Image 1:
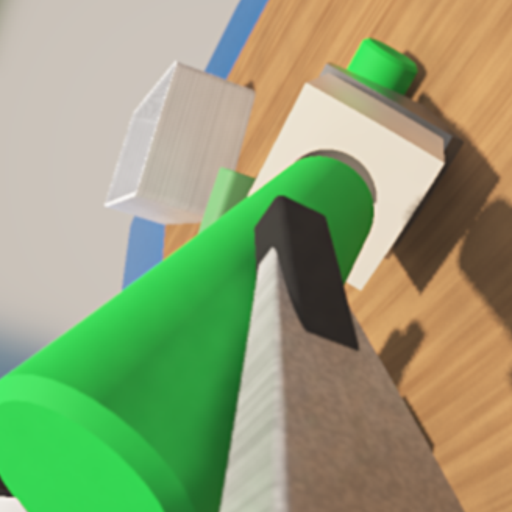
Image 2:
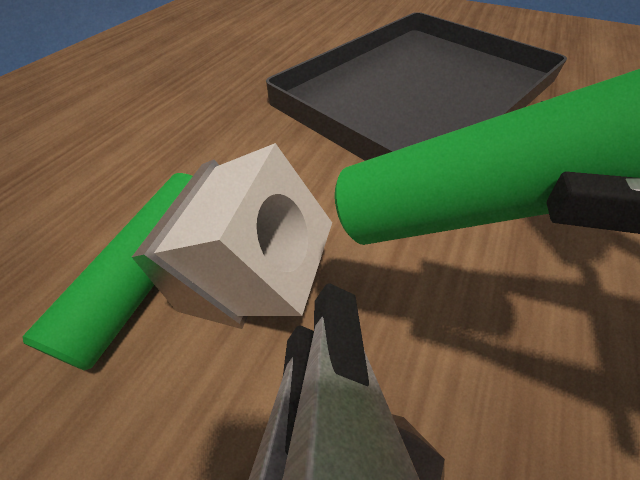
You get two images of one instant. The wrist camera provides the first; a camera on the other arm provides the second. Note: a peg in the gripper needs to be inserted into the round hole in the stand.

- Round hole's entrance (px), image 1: (328, 196)
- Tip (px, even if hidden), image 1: (322, 207)
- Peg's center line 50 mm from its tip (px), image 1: (258, 285)
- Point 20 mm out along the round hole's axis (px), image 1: (315, 217)
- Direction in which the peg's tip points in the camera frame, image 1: [0.39, -0.23, 0.89]
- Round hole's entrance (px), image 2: (284, 232)
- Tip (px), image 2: (353, 206)
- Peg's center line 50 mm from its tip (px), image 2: (506, 168)
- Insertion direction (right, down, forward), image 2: [-0.83, 0.13, 0.54]
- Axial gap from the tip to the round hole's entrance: 29.3 mm
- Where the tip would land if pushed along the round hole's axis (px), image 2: (291, 220)
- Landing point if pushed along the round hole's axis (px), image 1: (341, 178)

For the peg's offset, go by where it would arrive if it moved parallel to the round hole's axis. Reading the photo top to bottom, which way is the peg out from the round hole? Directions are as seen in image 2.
Toward the top

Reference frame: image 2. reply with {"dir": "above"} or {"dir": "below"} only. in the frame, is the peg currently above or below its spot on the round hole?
{"dir": "above"}

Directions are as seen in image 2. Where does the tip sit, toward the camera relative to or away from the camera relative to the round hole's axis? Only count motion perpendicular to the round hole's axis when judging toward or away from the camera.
Away

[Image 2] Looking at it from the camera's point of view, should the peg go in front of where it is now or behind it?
front

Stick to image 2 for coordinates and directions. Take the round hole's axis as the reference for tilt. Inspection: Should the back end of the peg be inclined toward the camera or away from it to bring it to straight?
The back end should be inclined 1.5° away from the camera.

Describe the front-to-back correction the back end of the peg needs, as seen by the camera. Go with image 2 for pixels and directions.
Leaning away from the camera

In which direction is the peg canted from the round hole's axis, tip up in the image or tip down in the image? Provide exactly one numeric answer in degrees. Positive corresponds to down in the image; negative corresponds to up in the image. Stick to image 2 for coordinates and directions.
1.7

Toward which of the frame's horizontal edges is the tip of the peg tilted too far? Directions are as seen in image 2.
Toward the bottom edge

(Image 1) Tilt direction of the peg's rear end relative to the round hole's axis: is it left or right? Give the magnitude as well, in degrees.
Left, 2.1°

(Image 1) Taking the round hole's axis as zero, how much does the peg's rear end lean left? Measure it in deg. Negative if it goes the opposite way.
2.1

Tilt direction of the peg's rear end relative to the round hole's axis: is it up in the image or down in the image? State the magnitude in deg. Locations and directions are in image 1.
Up, 0.9°
